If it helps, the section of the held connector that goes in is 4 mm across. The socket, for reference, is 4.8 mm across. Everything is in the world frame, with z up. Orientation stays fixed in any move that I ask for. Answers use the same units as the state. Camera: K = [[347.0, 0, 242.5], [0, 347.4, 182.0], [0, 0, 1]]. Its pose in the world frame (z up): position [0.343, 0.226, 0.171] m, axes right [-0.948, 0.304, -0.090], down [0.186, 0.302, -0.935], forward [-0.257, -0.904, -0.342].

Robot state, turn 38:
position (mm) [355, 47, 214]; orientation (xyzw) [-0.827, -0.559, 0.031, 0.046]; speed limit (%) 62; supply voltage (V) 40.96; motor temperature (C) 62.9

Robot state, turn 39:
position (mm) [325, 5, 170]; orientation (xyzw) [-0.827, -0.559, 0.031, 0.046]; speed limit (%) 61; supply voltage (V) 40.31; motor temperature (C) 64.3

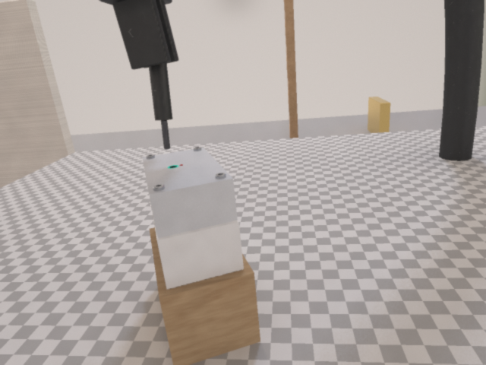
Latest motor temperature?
64.3 C
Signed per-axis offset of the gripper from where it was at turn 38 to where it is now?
[-30, -42, -44]
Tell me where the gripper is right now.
[325, 5, 170]
